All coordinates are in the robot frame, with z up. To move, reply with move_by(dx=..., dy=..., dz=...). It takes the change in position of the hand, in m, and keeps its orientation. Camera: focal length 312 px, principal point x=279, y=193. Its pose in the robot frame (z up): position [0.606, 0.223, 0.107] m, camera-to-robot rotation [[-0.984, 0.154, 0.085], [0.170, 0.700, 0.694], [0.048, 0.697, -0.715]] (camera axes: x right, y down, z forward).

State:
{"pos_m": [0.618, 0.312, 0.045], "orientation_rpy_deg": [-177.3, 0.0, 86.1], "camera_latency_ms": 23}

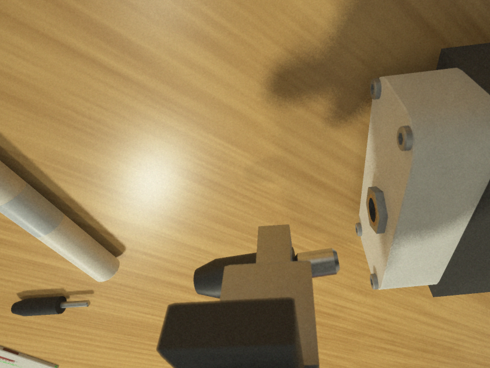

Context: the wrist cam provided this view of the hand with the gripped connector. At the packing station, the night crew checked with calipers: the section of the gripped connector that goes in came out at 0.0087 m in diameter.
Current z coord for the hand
0.045
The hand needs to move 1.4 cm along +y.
move_by(dx=0.000, dy=0.014, dz=0.000)
